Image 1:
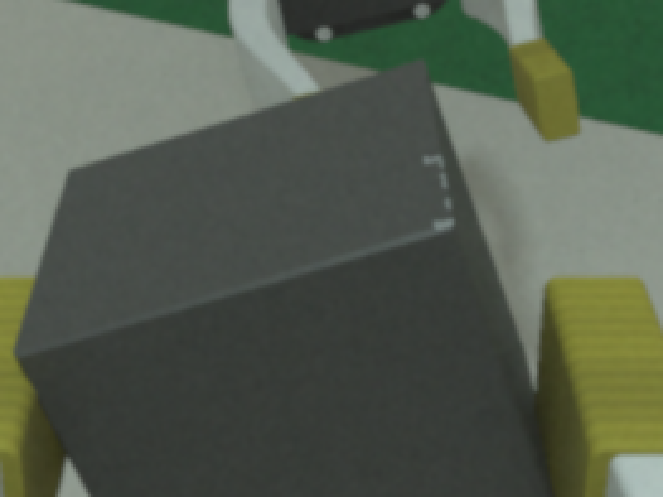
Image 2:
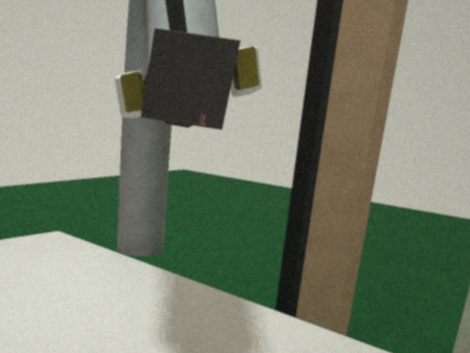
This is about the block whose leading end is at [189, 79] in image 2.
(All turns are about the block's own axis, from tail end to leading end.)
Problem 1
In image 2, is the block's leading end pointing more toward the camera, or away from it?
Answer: Toward

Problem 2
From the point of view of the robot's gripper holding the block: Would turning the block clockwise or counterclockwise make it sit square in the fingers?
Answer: Clockwise

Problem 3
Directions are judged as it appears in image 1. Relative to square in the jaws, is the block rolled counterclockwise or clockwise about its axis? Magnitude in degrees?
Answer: 19° counterclockwise
